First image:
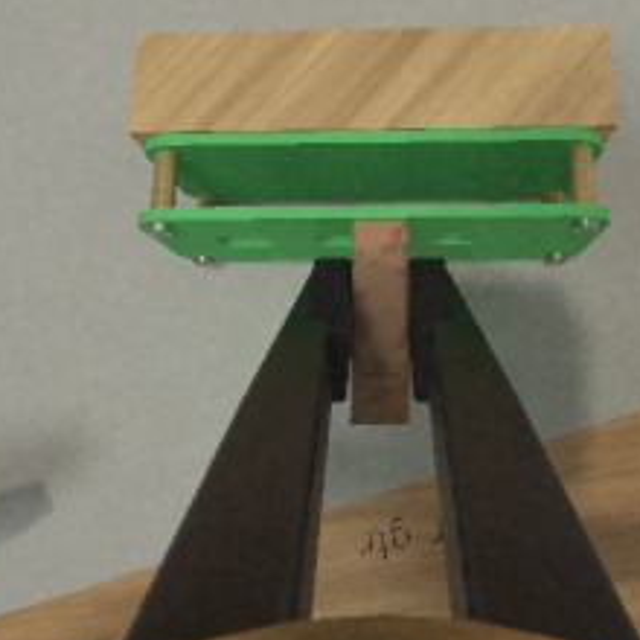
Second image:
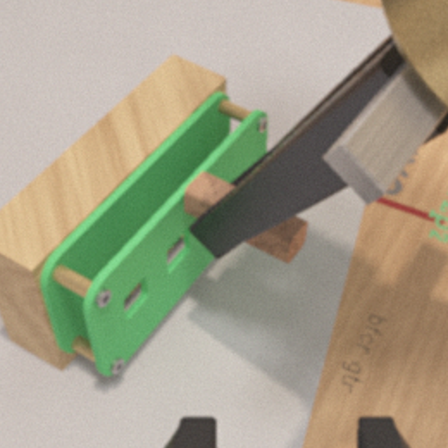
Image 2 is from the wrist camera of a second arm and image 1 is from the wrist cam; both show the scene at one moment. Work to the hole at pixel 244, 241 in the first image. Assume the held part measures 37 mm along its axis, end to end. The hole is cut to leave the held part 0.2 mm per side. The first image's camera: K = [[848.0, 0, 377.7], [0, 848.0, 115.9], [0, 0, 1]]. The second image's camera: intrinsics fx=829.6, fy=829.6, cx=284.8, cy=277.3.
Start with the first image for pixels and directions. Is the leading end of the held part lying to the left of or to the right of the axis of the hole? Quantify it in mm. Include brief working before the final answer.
Tip at (380, 225), hole at (244, 241)
Gap along the axis ≈ 1.2 mm
Pushed straight in, it lands at (380, 219)
Its miss has a component of 134.4 px to the right
Scale that way ≈ 4.75 px/mm
Offset = 134.4 / 4.75 = 28.3 mm
So: 28.3 mm right

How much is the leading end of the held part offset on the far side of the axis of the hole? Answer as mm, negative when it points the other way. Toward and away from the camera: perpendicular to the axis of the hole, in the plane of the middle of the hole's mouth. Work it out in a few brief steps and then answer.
The first image: tip at (380, 225), hole at (244, 241)
The second image: tip at (194, 191), hole at (136, 298)
Let g be the gap along the axis, d the offset away from the first image's camera, and s the offset to the right in the first image
s ≈ 28.3 mm
In the first image it looks -3.9 mm out along the axis: 0.98 g + 0.19 d - 0.01 s = -3.9
In the second image it looks -37.3 mm across the axis (down is positive): 0.57 d - 0.82 s = -37.3
Solving: g = 1.1 mm, d = -24.7 mm
So: -24.7
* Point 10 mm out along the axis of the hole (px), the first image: (242, 286)
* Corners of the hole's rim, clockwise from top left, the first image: (213, 236), (265, 236), (273, 246), (224, 246)
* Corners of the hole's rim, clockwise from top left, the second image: (145, 275), (148, 296), (126, 321), (123, 300)
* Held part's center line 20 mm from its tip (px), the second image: (249, 219)
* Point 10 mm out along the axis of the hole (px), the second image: (162, 312)
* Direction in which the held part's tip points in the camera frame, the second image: [-0.86, -0.44, 0.27]
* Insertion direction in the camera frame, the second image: [-0.86, -0.44, 0.27]
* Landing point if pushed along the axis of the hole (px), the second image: (191, 190)
